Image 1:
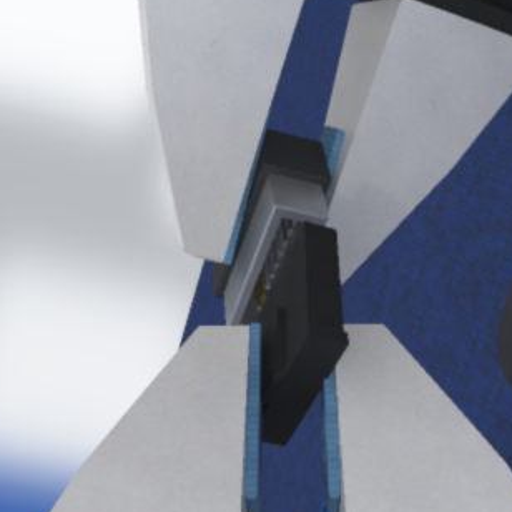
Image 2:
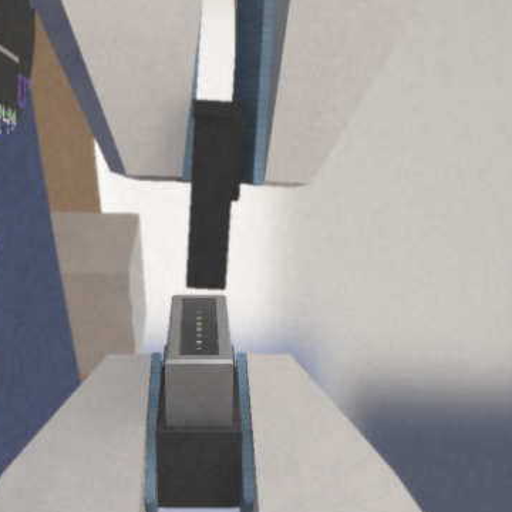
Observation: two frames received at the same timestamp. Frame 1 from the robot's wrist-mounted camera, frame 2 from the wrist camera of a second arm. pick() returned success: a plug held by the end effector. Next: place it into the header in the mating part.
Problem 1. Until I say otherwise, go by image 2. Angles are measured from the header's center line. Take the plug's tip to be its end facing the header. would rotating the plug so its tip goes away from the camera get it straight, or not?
yes

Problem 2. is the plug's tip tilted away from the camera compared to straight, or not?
no

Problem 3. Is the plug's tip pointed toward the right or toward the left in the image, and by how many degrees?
Toward the left, 3.1°

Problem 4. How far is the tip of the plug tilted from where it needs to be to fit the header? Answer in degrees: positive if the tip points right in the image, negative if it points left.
-3.1°

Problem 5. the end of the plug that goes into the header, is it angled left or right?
left

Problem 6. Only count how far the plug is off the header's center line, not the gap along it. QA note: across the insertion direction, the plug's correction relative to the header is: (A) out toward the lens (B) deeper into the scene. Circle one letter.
B

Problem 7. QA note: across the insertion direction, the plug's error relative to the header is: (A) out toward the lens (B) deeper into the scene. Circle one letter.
A

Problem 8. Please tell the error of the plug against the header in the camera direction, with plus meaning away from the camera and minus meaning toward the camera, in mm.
-8.4 mm

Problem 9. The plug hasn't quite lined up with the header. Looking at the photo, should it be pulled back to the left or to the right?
It should be pulled back to the left.
